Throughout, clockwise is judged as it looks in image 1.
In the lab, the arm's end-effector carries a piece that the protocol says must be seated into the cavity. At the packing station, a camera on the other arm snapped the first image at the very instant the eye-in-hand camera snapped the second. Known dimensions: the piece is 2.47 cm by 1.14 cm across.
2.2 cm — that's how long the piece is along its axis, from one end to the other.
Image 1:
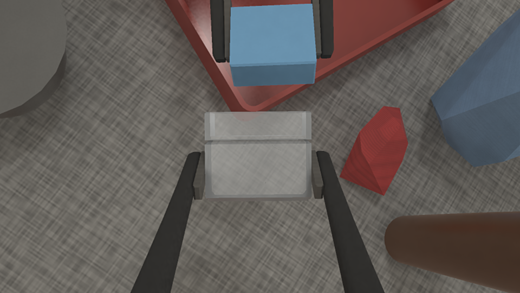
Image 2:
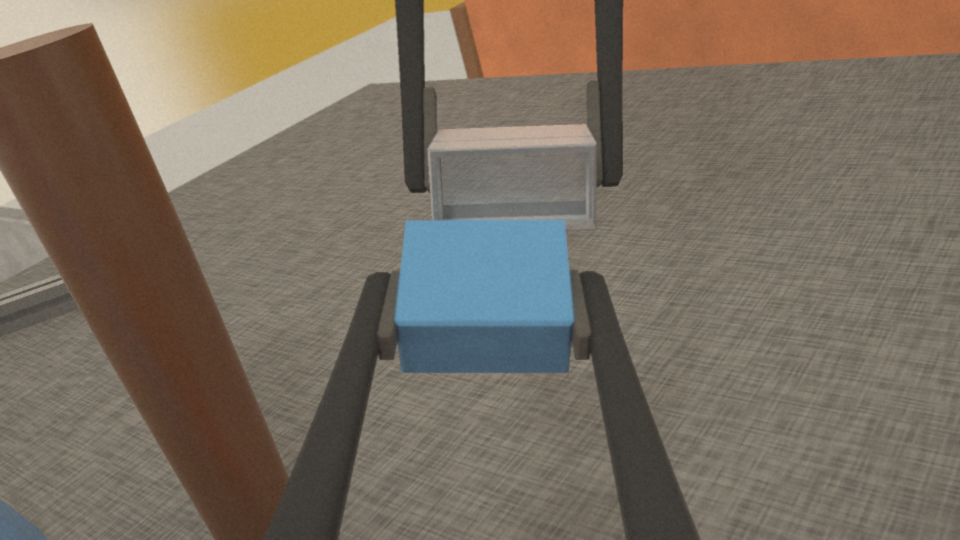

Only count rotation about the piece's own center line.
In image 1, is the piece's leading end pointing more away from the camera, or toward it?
Toward

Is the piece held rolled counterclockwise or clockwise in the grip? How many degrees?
0 deg

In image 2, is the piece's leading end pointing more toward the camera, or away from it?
Away
